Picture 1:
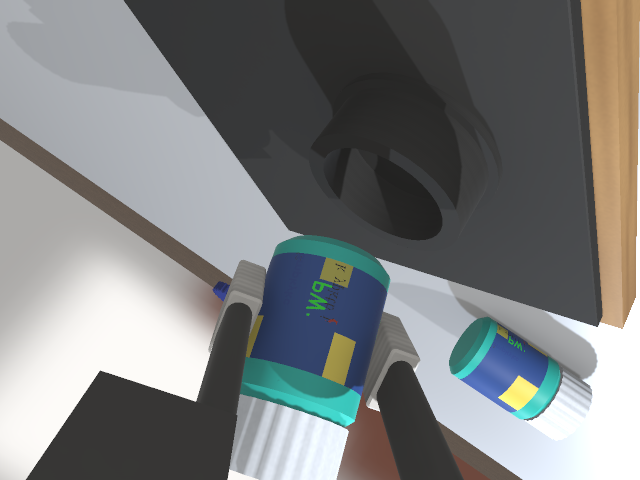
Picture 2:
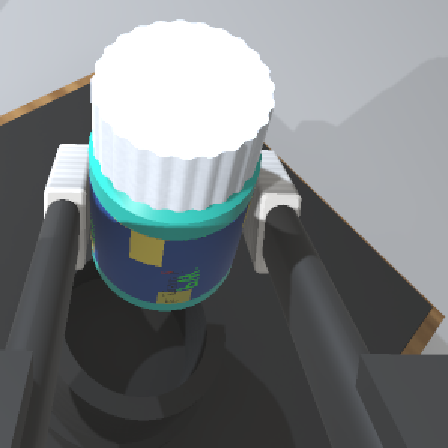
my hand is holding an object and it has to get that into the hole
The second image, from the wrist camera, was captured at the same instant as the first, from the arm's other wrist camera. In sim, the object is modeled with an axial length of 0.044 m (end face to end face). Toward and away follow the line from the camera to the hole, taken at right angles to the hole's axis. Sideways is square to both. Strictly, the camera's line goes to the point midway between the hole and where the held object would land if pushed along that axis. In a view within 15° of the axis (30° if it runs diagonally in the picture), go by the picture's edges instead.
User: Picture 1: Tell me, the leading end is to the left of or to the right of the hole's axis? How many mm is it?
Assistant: 0.8 mm left
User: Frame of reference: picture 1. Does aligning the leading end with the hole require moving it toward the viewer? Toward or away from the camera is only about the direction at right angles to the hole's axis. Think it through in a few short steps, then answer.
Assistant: Picture 1: leading end at (334, 258), hole at (380, 197)
Picture 2: leading end at (162, 247), hole at (136, 318)
Let g be the gap along the axis, d the offset away from picture 1's camera, and s the offset to the right in picture 1
s ≈ -0.8 mm
In picture 1 it looks 16.0 mm out along the axis: 0.88 g + 0.47 d = 16.0
In picture 2 it looks -3.5 mm across the axis (right is positive): -0.62 d - 0.78 s = -3.5
Solving: g = 14.6 mm, d = 6.7 mm
Answer: yes
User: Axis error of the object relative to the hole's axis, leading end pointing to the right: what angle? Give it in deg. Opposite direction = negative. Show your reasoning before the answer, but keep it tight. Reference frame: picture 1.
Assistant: Leading end at (334, 258)
30 mm back along its center line: (291, 399)
If it were straight, that would be at (252, 380)
The difference has a component of 43.4 px to the right
At about 5.25 px/mm, that's 43.4 / 5.25 = 8.3 mm
Its back end leans asin(8.3 / 30) = 16° that way, so its leading end points to the left
Answer: -16
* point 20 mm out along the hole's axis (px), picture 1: (329, 272)
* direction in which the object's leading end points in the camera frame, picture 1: [0.28, -0.89, 0.37]
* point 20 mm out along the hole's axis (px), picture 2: (173, 266)
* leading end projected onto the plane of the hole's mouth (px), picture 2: (137, 285)
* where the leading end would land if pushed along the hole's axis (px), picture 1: (369, 206)
